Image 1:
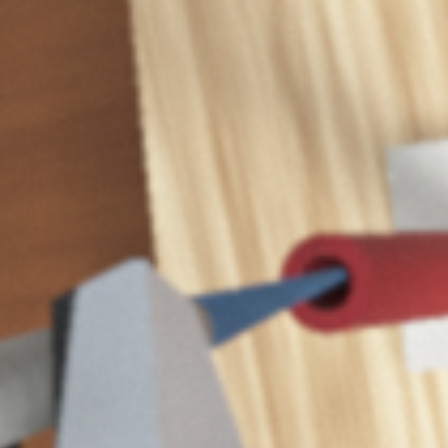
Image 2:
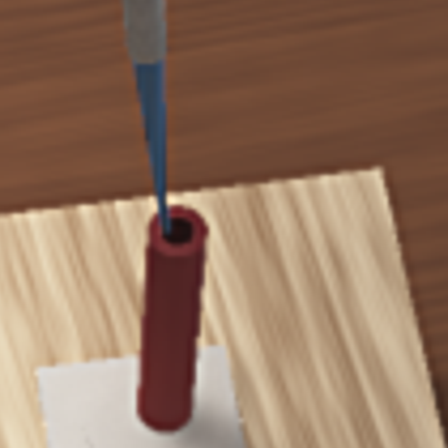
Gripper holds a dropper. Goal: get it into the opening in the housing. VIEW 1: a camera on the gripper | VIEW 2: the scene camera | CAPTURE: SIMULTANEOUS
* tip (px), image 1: x=341, y=273
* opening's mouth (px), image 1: x=326, y=283
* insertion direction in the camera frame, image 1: [0.38, -0.08, 0.92]
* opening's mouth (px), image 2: x=177, y=230
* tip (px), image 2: x=164, y=231
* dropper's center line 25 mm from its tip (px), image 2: x=155, y=138
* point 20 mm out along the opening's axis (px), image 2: x=182, y=163
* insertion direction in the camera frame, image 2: [0.01, 0.47, 0.88]
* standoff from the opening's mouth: 1.6 mm
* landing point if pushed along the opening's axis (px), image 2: x=164, y=236
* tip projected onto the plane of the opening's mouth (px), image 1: x=347, y=273
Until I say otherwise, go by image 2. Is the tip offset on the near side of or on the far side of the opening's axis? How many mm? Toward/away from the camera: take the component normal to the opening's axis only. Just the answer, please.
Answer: near side, 1.3 mm
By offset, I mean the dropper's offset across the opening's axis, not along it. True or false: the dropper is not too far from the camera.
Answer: True
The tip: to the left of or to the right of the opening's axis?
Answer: left
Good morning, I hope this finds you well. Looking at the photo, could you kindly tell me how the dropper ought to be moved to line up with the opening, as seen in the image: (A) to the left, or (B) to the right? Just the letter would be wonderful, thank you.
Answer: B
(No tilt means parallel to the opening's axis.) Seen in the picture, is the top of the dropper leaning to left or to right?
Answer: left
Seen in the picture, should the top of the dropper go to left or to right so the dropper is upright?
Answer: right
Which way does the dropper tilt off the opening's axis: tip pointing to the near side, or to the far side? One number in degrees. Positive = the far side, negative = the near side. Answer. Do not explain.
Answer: -3
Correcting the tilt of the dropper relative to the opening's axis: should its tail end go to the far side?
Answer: no
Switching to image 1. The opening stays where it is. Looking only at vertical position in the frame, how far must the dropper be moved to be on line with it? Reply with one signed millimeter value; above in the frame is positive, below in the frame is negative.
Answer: -0.8 mm
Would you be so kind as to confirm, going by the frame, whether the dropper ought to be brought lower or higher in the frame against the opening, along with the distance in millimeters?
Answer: Lower, 0.8 mm
